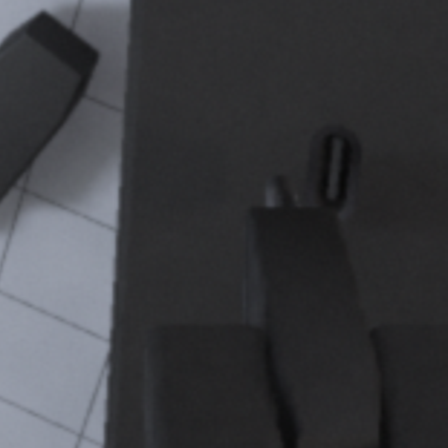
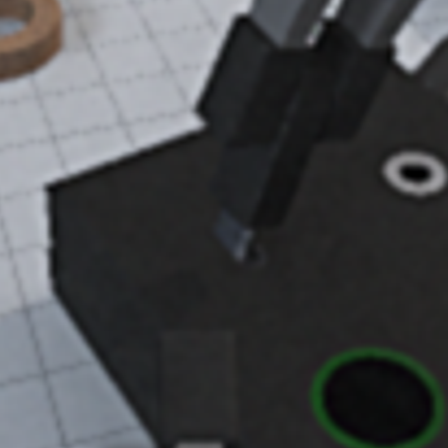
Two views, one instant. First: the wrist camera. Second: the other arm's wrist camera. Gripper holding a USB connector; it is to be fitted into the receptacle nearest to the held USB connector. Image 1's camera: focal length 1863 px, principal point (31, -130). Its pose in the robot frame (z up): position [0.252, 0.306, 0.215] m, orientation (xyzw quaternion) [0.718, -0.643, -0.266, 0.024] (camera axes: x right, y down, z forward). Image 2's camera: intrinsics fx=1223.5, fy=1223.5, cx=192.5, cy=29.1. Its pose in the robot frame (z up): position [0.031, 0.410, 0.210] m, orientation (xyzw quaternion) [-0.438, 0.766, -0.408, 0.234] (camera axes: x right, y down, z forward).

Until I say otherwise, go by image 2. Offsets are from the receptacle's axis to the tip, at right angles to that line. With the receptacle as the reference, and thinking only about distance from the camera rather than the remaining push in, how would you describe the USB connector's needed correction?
Further from the camera
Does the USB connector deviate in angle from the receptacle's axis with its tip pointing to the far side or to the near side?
Near side
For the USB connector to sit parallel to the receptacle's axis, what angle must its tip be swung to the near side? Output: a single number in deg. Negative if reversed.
-12
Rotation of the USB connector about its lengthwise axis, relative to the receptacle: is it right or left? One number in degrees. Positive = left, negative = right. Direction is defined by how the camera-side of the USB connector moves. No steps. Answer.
-2
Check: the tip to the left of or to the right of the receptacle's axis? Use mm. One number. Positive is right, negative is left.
-2
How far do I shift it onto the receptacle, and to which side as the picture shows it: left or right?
2 mm to the right
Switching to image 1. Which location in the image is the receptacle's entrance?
(333, 173)
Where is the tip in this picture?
(278, 210)
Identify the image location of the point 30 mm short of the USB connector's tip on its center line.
(324, 431)
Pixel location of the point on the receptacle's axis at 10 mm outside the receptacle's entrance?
(309, 231)
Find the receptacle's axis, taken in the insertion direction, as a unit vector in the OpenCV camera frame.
[0.35, -0.38, 0.86]
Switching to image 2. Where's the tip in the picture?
(230, 245)
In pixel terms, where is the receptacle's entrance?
(242, 246)
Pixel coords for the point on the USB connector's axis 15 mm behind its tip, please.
(260, 166)
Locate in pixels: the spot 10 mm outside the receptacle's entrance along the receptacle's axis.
(243, 200)
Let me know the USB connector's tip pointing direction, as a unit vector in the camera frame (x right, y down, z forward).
[-0.30, 0.88, 0.37]
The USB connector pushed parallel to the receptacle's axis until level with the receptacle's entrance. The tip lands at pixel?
(230, 264)
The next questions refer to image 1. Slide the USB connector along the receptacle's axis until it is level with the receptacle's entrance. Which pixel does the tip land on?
(289, 186)
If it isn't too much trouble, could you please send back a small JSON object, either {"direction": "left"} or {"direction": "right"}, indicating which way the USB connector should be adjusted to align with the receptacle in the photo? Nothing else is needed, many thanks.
{"direction": "right"}
